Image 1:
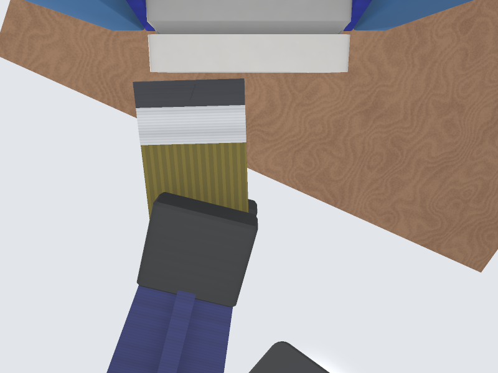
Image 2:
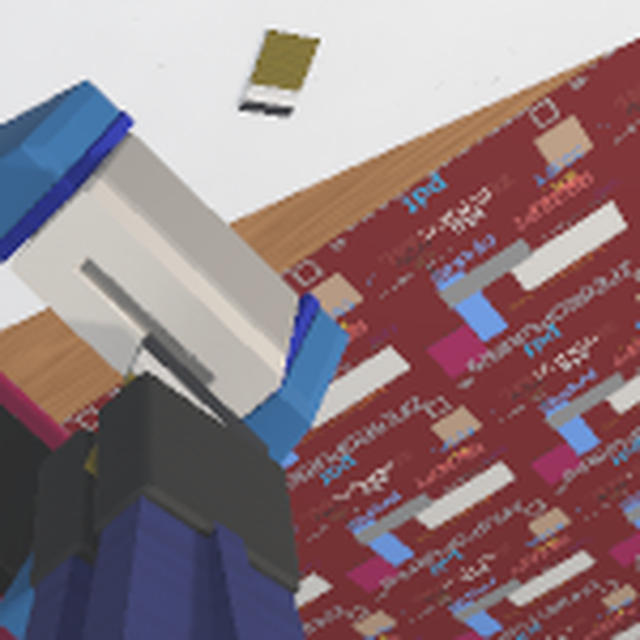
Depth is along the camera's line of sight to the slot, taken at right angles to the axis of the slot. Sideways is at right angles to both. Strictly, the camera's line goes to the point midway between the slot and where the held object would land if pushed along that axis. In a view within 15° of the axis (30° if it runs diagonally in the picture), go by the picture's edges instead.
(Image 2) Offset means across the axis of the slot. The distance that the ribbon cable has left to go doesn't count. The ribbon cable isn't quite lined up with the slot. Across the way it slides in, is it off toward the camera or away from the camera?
away

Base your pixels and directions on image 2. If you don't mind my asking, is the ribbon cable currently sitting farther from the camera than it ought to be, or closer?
farther

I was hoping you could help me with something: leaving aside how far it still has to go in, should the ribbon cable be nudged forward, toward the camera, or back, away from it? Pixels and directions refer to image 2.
forward

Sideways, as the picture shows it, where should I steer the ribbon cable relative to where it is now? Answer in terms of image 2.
Further left

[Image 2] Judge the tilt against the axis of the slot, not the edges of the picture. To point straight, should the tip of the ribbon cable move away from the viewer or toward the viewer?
toward

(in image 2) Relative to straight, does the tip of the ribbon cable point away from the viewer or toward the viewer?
away
